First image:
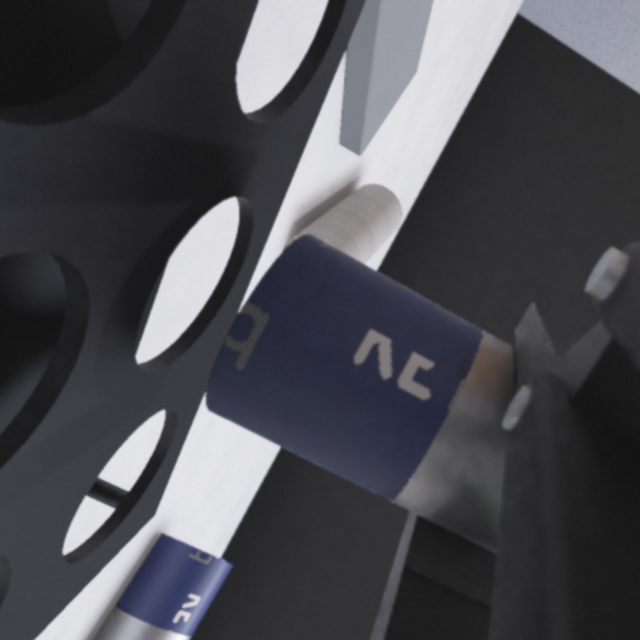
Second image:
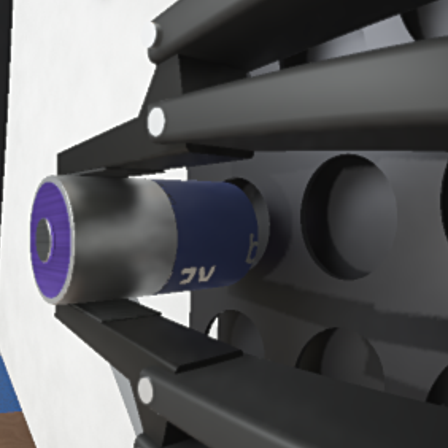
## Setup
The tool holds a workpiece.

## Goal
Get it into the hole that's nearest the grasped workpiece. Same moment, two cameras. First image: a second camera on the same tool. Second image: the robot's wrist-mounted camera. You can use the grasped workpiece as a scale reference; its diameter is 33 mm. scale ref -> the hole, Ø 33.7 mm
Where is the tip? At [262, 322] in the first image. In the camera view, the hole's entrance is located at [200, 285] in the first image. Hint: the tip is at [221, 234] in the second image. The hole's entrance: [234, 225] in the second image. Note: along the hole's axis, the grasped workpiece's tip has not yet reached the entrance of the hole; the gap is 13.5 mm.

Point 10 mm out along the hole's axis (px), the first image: [254, 314]
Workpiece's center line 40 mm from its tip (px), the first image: [475, 434]
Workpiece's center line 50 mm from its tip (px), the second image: [86, 239]
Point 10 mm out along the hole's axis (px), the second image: [215, 226]
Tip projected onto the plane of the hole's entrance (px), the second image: [248, 233]
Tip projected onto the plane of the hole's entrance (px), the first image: [184, 281]

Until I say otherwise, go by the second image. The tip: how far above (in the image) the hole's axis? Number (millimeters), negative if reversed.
-2.7

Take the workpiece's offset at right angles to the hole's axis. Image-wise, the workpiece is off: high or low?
Low

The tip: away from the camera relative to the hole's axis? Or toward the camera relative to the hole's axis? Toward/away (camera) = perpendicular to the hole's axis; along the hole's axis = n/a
Toward

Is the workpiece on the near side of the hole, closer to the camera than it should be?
Yes
